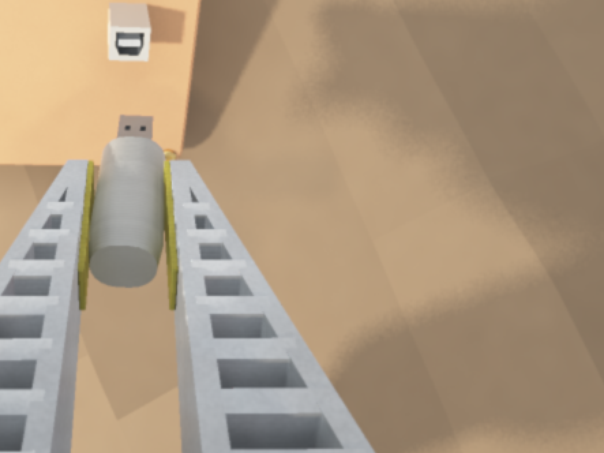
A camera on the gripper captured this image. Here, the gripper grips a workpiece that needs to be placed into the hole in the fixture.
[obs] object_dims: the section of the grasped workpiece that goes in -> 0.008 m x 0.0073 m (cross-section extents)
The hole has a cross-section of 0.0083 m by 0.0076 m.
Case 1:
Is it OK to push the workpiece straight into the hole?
Not yet. Tilt the workpiece's back end 6° to the right, pivoting on its tip. Turn it 3° clockwise, as seen from its back end. Shift the workpiece 0.5 mm to the right and 2.7 mm toward the viewer. Then guide it straight in.

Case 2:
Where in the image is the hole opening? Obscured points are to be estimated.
(129, 44)

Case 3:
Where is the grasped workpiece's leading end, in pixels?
(136, 127)

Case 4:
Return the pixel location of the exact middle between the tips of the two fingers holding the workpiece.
(128, 179)

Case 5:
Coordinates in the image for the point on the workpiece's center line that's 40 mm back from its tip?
(125, 247)

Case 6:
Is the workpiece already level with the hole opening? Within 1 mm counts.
No

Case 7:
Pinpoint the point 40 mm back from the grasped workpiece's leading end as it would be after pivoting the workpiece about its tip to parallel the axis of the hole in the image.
(148, 248)

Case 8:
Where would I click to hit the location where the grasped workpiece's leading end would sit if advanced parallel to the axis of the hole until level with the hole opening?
(128, 52)

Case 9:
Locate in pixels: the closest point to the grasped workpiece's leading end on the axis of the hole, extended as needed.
(137, 117)

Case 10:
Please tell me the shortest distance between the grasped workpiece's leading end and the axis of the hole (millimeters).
2.8 mm
